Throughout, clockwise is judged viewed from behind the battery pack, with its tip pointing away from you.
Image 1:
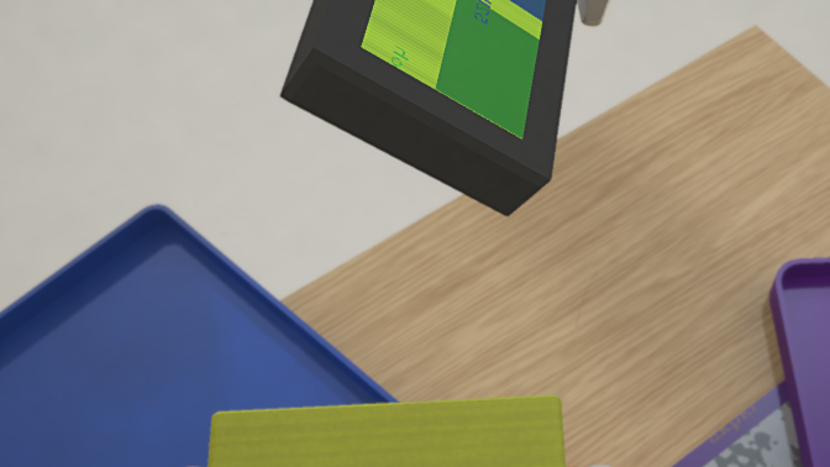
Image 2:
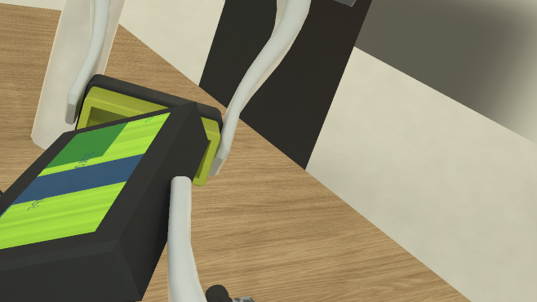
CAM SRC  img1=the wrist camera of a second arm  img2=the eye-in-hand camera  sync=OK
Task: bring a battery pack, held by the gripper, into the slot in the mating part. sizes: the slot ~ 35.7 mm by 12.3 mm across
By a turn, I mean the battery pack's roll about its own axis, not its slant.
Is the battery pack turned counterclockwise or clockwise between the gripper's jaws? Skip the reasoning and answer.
counterclockwise
